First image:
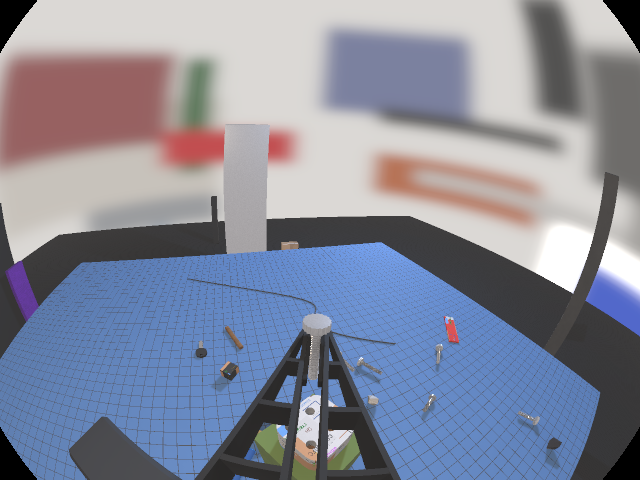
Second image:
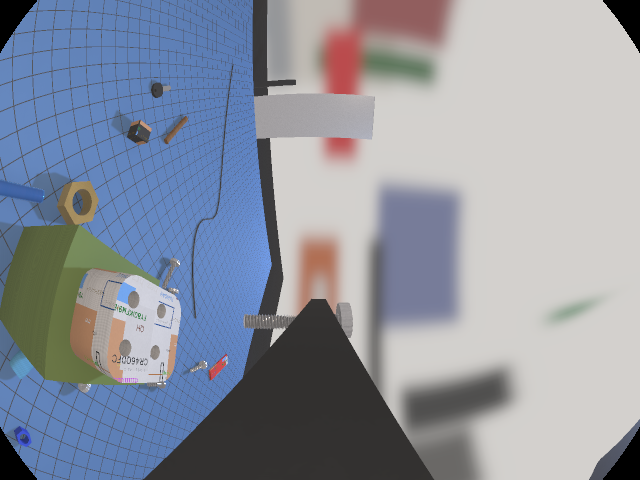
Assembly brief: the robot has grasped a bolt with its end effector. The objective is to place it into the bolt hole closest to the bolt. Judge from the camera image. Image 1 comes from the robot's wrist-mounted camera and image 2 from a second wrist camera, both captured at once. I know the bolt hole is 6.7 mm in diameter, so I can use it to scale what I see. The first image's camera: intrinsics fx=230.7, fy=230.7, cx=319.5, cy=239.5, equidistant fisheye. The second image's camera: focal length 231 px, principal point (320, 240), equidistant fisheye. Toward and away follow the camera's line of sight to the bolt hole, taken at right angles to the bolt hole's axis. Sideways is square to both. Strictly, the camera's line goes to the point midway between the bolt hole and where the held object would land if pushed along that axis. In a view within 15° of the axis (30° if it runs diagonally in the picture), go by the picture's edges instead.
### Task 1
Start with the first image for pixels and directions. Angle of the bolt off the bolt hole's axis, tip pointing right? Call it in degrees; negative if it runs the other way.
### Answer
0
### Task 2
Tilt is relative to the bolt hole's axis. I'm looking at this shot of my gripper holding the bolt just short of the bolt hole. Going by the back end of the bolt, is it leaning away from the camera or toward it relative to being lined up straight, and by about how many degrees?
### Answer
Away from the camera, 6°
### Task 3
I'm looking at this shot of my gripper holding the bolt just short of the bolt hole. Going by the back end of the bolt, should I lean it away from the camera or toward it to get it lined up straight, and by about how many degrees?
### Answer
Toward the camera, 6°
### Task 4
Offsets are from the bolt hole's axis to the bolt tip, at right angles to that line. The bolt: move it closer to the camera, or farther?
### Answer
Closer
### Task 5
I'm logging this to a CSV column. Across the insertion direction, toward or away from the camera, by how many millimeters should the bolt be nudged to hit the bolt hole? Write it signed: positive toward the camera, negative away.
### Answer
2.8
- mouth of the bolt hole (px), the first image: (310, 411)
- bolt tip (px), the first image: (313, 376)
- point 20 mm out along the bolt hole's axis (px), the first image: (311, 397)
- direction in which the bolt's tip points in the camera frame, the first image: [-0.07, 0.97, 0.22]
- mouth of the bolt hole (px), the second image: (161, 311)
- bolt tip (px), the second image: (244, 321)
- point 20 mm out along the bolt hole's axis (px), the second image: (197, 318)
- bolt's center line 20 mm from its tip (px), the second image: (295, 322)
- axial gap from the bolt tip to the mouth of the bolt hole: 40.3 mm
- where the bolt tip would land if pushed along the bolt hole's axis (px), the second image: (164, 308)
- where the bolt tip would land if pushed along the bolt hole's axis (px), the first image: (310, 408)
